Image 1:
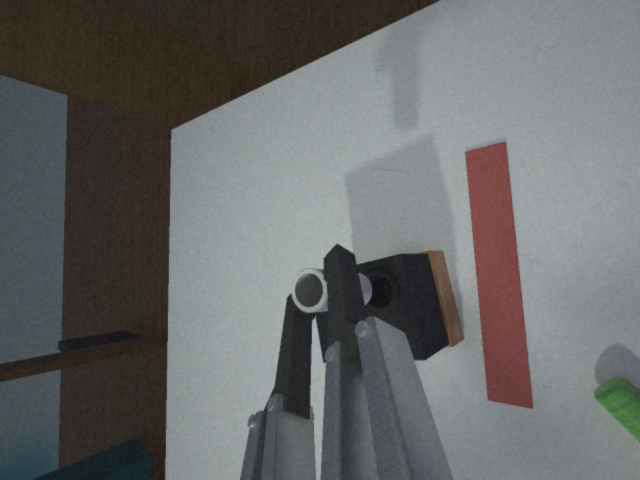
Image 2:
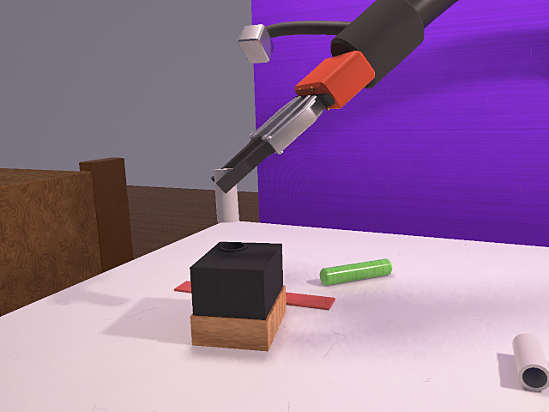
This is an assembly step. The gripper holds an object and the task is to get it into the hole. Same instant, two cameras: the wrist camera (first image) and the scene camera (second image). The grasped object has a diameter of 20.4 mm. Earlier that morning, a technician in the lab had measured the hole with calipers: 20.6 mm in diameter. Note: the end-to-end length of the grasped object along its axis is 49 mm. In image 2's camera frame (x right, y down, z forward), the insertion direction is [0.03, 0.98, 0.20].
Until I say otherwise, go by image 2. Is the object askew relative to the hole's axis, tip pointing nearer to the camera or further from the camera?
nearer
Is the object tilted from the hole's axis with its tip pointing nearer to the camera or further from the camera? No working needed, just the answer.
nearer
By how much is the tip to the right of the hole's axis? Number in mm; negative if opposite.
-3.4
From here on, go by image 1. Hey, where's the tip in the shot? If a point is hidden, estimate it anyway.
(355,290)
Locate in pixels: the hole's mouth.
(378,292)
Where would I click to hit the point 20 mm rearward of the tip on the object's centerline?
(339,290)
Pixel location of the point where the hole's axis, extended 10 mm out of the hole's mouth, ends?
(370,293)
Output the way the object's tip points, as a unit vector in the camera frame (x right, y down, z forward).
[0.53, 0.12, 0.84]
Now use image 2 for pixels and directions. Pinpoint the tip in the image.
(228,221)
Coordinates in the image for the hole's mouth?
(233,246)
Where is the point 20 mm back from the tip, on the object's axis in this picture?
(226,200)
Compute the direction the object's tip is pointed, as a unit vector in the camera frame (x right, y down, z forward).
[0.06, 1.00, 0.05]
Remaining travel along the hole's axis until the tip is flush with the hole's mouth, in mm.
23.8 mm
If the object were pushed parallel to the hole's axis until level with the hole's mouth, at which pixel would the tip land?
(229,246)
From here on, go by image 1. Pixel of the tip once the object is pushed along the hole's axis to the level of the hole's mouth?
(376,287)
